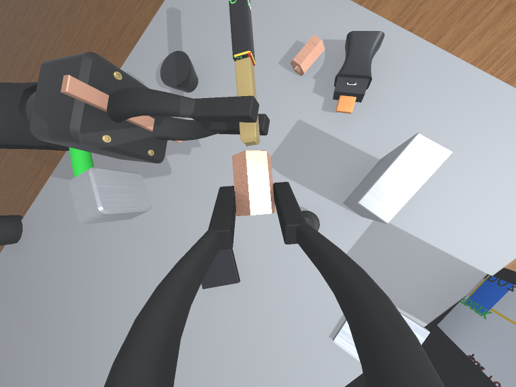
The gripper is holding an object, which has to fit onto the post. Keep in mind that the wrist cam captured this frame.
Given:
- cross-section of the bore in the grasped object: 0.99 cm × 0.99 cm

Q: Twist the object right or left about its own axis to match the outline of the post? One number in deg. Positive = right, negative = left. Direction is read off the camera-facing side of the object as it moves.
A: 0.0
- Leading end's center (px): x=251, y=155
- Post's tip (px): x=250, y=143
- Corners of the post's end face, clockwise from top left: x=242, y=142, x=255, y=140, x=259, y=144, x=246, y=146
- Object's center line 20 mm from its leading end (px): x=254, y=190
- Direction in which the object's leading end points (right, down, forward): [-0.08, -0.99, 0.08]
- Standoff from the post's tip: 7 mm
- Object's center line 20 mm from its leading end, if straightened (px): x=254, y=190
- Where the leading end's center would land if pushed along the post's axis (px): x=250, y=143
